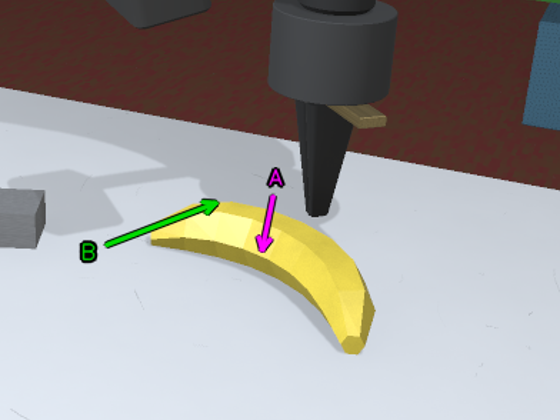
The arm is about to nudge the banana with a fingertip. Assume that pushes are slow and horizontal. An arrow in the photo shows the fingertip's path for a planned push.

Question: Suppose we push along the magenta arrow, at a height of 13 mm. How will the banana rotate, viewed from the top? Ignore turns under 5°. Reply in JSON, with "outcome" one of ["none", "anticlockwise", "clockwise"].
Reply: {"outcome": "anticlockwise"}
